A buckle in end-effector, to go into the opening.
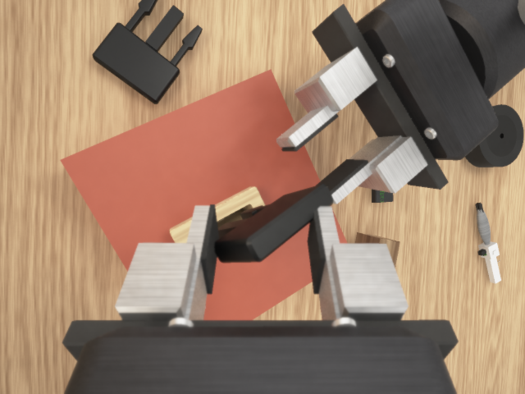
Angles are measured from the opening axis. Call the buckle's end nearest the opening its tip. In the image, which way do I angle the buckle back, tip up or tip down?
Tip up
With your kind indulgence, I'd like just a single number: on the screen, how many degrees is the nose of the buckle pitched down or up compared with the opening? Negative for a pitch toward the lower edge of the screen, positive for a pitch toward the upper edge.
-12°
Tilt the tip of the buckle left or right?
Right
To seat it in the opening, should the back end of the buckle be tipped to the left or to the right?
left
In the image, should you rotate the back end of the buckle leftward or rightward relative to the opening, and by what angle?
Leftward, 17°
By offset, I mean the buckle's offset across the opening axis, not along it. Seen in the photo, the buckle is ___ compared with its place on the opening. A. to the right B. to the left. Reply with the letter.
B
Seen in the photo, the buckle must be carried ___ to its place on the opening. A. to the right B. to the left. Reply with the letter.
A
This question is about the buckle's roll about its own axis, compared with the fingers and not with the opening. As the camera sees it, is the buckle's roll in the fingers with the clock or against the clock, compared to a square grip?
against the clock
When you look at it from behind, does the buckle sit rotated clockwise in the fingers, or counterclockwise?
counterclockwise
